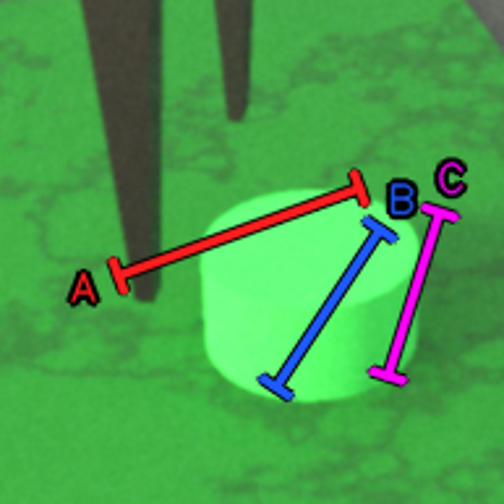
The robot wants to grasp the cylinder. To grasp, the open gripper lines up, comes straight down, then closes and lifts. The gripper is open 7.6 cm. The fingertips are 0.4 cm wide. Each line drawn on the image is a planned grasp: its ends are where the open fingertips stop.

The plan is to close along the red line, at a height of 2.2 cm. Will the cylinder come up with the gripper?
No.
